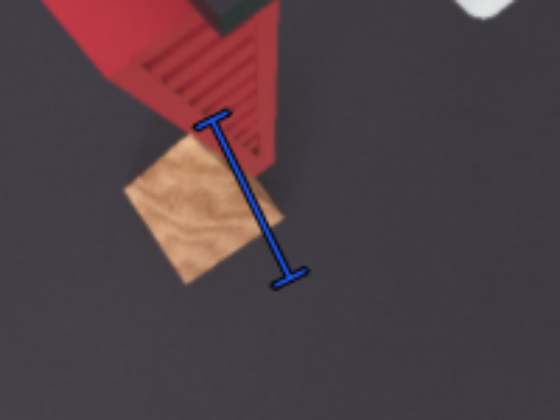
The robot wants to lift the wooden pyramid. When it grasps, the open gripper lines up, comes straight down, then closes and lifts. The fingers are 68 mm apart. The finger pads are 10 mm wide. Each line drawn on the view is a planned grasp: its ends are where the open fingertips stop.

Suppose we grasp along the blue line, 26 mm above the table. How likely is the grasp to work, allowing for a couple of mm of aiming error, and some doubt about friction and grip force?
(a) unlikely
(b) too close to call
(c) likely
c
